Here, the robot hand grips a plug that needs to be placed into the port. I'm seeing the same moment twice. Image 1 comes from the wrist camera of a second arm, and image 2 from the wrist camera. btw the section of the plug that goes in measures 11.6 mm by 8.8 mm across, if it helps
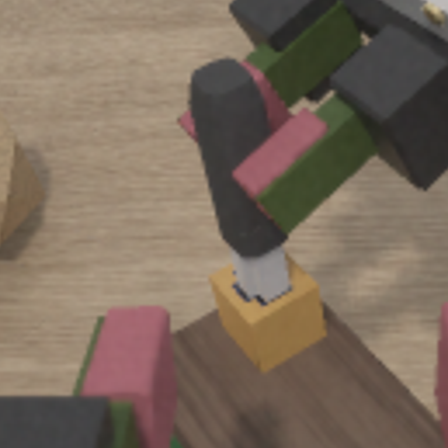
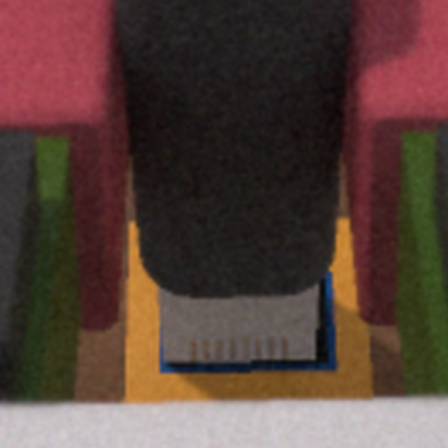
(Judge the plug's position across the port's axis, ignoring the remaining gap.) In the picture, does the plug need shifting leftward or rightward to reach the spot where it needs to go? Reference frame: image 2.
It needs shifting rightward.
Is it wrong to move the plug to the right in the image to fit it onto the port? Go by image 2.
No
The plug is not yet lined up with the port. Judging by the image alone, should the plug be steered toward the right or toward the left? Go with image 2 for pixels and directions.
Toward the right
